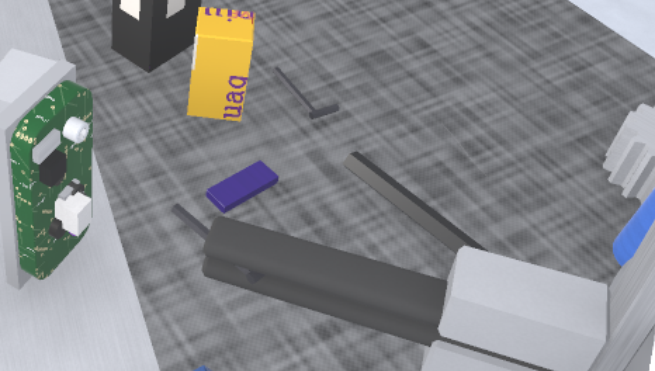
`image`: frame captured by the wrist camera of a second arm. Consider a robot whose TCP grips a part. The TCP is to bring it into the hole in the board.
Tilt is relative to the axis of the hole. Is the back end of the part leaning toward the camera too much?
Yes

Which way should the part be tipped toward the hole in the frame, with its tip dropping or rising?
dropping

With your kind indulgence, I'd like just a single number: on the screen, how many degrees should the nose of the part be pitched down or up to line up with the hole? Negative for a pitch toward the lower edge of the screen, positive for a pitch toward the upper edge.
-12°

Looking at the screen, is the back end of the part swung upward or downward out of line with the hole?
downward

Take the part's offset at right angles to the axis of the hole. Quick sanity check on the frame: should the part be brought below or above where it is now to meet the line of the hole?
Above

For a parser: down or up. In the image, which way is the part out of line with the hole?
down
